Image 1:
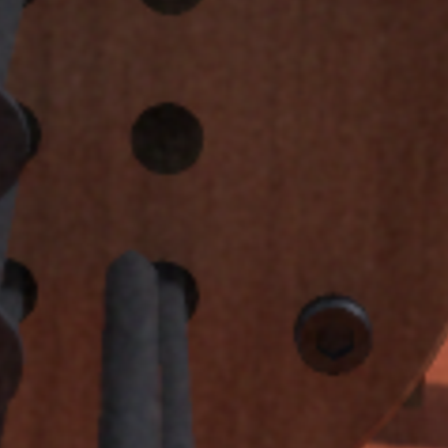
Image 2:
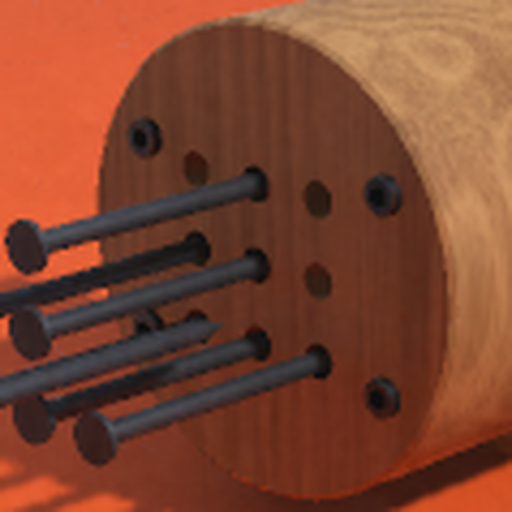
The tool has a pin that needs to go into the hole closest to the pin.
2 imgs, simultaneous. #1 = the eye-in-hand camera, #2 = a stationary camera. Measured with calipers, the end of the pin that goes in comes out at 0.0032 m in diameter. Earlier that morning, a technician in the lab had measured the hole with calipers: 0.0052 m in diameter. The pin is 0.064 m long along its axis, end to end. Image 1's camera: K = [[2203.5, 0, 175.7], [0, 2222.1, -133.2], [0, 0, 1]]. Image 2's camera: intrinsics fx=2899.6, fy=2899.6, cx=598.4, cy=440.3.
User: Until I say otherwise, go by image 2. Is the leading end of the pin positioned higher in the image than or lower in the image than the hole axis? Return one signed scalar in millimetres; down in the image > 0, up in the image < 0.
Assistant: 1.5

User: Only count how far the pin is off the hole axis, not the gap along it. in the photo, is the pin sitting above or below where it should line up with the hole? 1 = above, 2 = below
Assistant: 2

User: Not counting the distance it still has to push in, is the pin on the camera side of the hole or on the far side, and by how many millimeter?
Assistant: On the far side, 3.3 mm.

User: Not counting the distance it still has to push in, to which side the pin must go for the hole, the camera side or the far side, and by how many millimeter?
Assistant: To the camera side, 3.3 mm.

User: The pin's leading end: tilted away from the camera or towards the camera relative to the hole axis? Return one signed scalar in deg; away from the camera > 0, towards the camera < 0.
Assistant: 0

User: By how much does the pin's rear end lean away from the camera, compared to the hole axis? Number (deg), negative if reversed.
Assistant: 0
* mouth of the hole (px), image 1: (167, 139)
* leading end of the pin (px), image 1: (131, 252)
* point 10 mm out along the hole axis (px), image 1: (169, 182)
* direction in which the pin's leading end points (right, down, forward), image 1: [-0.02, -0.16, 0.99]
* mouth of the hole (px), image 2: (318, 281)
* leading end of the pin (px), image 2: (221, 324)
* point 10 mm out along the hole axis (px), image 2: (266, 297)
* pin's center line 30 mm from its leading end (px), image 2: (51, 378)
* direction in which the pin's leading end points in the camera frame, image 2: [0.61, -0.26, 0.75]
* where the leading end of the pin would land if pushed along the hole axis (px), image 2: (305, 297)
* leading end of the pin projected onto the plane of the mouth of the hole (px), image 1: (131, 176)
